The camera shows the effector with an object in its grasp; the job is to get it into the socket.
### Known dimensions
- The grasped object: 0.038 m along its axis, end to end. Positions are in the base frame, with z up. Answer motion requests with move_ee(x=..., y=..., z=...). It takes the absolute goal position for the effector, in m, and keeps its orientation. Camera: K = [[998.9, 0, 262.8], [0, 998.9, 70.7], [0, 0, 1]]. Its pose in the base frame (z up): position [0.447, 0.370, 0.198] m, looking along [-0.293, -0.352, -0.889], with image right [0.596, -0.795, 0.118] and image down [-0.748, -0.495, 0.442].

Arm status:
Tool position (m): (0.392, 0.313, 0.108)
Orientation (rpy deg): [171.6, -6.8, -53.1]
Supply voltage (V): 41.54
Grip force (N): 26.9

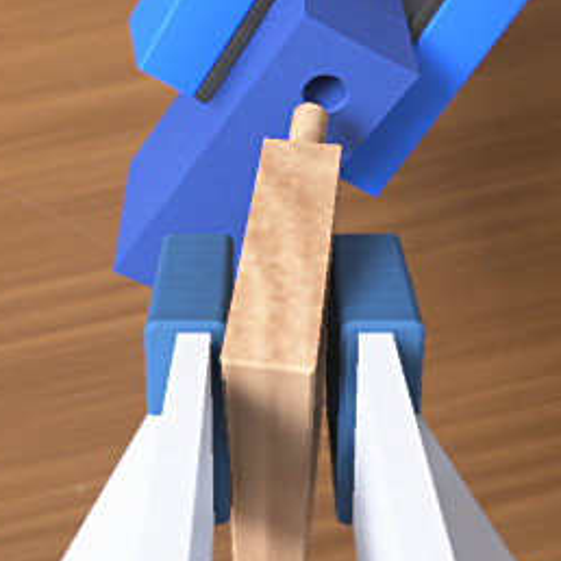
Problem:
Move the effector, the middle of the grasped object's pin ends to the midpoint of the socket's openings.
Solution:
move_ee(x=0.390, y=0.320, z=0.105)
